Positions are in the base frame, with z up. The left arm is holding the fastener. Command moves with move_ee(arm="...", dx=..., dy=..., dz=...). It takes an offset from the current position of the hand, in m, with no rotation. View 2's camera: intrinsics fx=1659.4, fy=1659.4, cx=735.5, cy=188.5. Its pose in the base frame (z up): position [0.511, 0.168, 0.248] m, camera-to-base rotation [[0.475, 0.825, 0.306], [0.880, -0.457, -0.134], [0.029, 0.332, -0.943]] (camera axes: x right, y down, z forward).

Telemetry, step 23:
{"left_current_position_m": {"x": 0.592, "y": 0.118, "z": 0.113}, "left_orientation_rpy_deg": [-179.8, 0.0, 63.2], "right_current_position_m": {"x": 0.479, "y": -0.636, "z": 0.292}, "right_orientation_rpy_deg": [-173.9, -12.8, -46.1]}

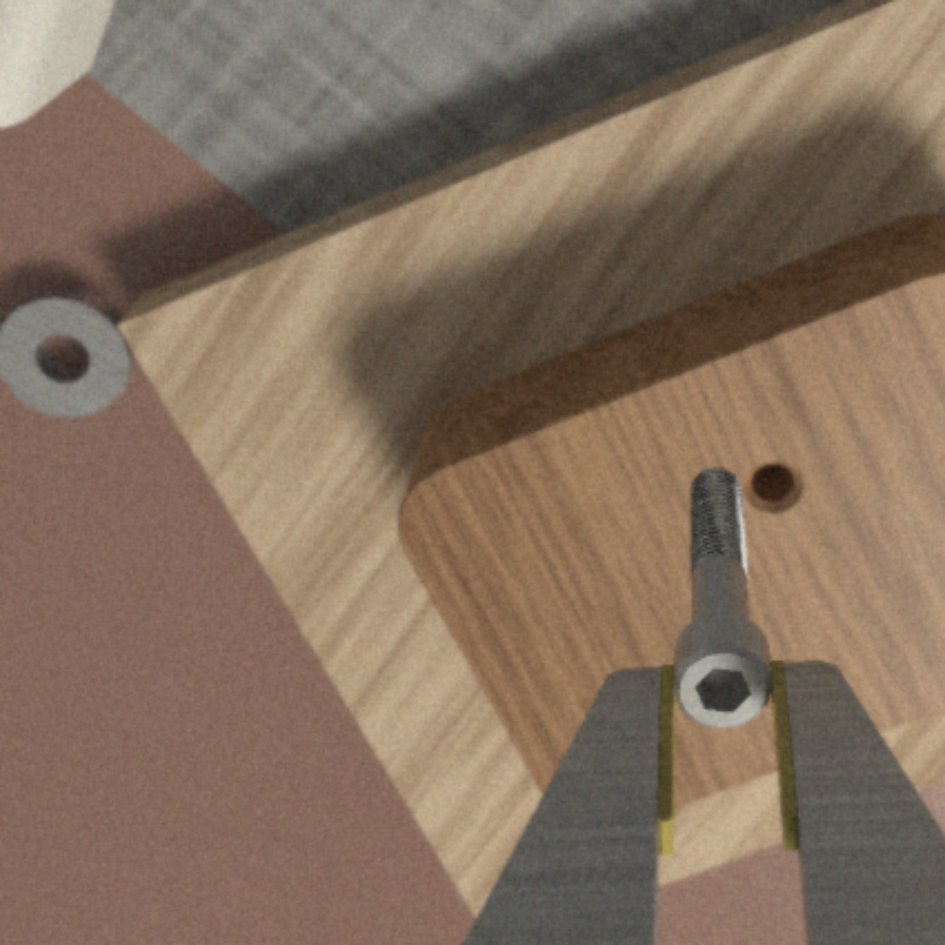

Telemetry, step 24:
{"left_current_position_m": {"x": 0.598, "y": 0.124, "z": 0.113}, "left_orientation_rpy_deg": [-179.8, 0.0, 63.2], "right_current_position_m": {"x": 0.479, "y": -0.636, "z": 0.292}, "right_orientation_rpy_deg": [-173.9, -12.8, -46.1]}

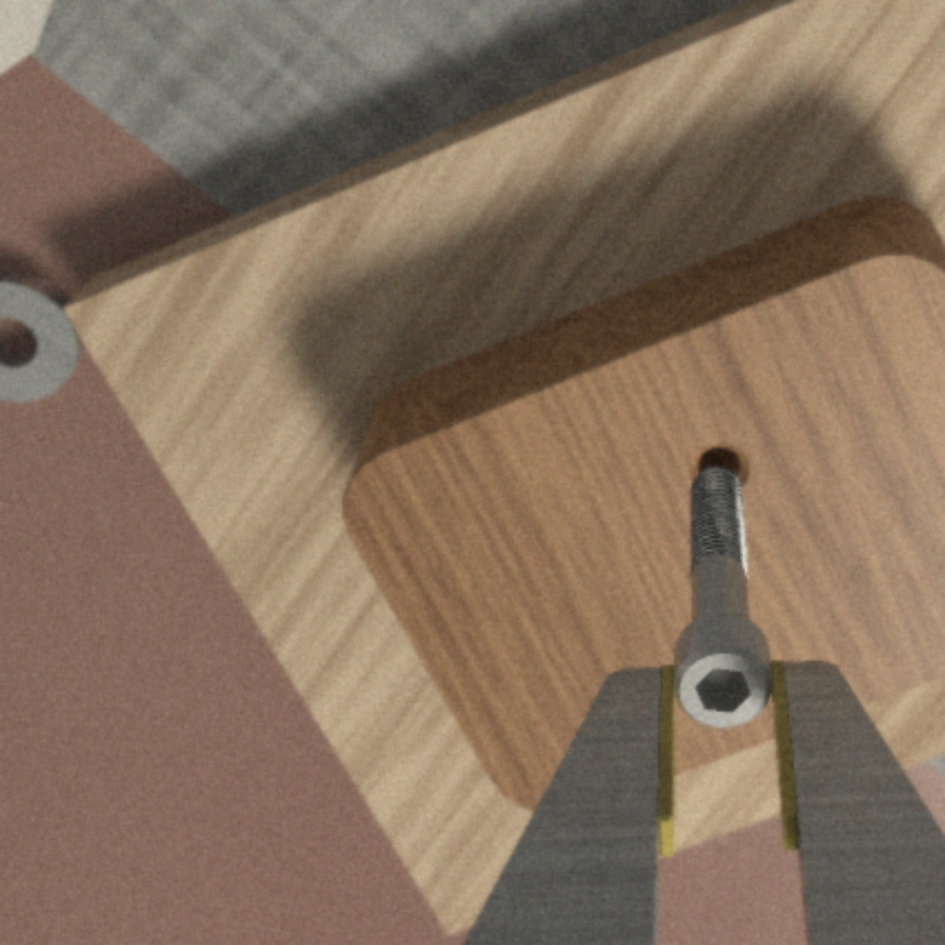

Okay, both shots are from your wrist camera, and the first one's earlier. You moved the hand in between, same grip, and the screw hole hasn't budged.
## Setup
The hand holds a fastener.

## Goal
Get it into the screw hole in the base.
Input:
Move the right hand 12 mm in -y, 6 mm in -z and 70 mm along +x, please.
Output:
move_ee(arm="right", dx=0.070, dy=-0.012, dz=-0.006)
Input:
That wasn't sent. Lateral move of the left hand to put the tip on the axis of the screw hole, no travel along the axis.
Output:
move_ee(arm="left", dx=0.020, dy=-0.010, dz=0.000)
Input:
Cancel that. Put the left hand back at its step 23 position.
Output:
move_ee(arm="left", dx=-0.006, dy=-0.006, dz=0.000)
